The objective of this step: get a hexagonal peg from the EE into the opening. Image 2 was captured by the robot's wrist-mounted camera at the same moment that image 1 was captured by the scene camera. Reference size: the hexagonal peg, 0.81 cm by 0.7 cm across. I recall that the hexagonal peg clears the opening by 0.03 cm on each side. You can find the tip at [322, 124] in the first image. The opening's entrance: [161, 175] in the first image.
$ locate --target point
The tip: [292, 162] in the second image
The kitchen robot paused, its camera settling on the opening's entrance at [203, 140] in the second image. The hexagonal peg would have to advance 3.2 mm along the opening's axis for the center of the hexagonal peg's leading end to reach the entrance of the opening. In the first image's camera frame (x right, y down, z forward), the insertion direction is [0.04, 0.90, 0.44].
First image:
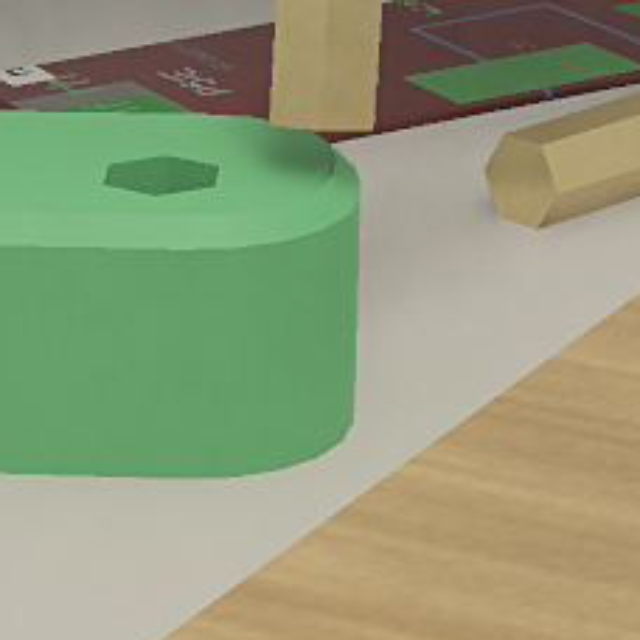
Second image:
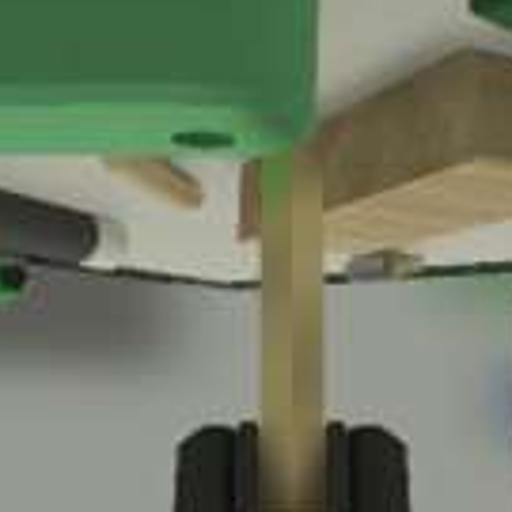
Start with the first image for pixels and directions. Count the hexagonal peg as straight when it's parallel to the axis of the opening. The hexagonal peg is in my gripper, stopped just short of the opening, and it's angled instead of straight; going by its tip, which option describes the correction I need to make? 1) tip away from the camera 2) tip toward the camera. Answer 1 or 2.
1
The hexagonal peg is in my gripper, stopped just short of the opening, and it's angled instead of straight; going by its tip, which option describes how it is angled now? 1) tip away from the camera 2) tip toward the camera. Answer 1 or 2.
2
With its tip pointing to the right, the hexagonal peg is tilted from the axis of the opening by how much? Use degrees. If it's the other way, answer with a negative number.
-2.6
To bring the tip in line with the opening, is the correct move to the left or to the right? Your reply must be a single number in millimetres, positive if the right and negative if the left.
-10.9
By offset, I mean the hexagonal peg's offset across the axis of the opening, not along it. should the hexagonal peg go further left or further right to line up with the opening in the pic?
further left
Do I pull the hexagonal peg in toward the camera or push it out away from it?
Pull it in toward the camera, 1.5 mm.
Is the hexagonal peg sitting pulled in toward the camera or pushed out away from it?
Pushed out away from the camera, 1.5 mm.
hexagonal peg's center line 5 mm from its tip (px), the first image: [326, 50]
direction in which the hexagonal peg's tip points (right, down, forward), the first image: [-0.03, 0.96, 0.26]
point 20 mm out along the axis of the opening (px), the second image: [195, 304]
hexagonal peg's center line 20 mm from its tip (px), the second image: [292, 327]
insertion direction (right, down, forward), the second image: [0.03, -1.00, 0.05]
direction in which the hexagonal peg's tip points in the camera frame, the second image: [0.00, -0.97, 0.25]
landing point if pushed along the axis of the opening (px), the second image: [292, 137]
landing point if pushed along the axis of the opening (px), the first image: [321, 168]
